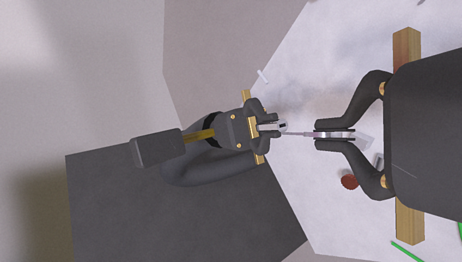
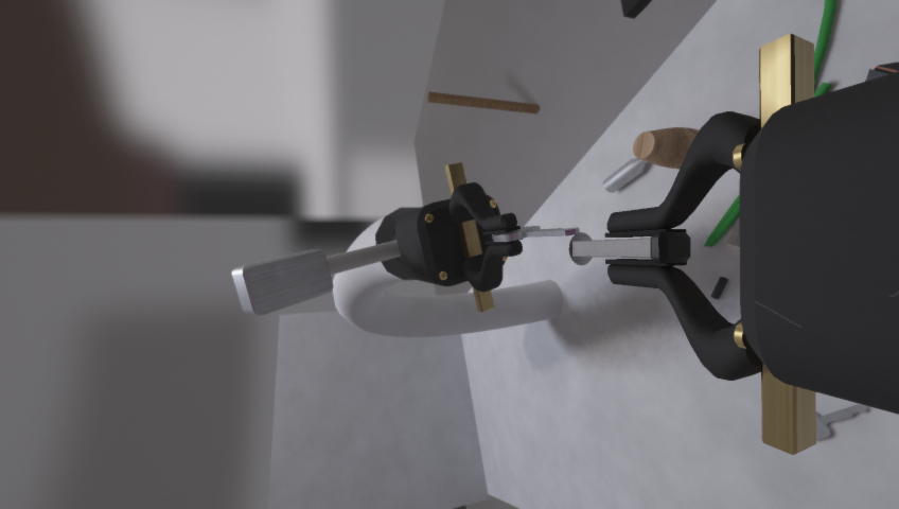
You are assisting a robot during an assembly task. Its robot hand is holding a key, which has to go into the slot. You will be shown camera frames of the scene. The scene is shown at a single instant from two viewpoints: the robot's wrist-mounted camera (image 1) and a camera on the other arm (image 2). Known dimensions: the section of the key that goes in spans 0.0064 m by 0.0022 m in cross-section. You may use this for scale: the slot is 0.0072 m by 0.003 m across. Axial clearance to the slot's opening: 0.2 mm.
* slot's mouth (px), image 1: (282, 125)
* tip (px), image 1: (282, 133)
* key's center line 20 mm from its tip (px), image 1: (299, 133)
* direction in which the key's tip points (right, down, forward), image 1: [-0.40, -0.01, 0.92]
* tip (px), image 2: (577, 231)
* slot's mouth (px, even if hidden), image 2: (581, 248)
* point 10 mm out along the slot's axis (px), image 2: (562, 249)
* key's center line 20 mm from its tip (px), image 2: (542, 232)
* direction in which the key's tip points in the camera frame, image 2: [0.39, 0.03, -0.92]
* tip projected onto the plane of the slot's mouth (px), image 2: (577, 231)
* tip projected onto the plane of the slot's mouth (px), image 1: (282, 133)
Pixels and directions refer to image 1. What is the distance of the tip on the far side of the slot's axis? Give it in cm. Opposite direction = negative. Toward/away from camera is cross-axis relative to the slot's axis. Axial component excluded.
-0.05
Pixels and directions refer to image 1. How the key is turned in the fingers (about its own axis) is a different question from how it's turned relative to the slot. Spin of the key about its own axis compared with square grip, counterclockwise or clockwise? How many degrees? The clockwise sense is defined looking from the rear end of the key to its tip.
0°
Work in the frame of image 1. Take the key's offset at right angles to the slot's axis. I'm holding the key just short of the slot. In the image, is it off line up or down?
down
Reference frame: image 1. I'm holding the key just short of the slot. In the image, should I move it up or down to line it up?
up
